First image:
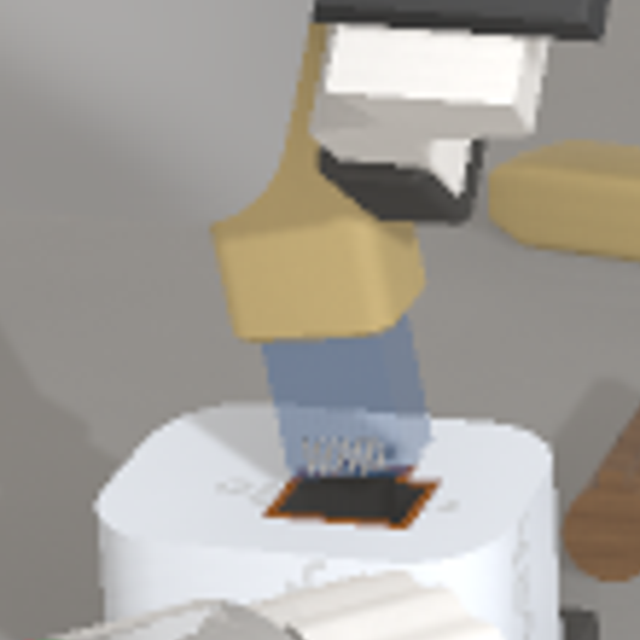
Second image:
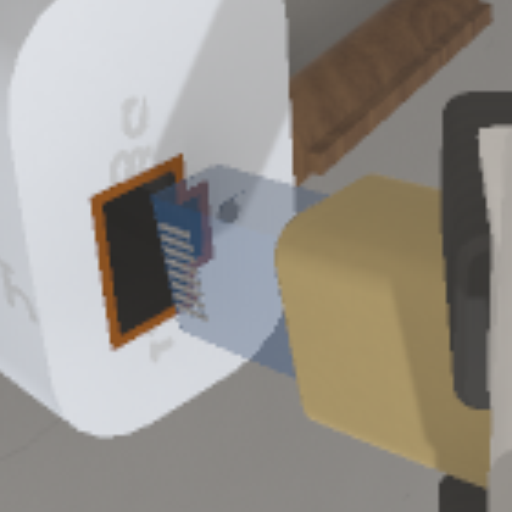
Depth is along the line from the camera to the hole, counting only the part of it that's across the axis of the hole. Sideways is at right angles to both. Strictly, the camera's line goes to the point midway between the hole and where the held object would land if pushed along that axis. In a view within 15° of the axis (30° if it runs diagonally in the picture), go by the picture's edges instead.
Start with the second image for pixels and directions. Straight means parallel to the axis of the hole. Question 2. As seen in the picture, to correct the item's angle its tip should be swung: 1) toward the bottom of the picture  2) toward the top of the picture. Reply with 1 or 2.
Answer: 2
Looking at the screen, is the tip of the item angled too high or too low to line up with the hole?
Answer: Too low
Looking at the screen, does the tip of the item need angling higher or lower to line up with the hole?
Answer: Higher
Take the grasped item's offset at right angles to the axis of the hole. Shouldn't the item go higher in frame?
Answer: No
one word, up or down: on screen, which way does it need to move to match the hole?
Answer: down
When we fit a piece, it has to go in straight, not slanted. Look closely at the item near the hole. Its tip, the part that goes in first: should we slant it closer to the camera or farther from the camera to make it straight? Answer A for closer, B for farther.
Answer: A
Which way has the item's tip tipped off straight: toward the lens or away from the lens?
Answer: Away from the lens, by 6°.
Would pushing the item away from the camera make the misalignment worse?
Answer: Yes
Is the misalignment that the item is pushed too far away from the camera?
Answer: Yes
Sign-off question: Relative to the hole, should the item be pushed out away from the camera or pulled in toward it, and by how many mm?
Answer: In toward the camera, 2.1 mm
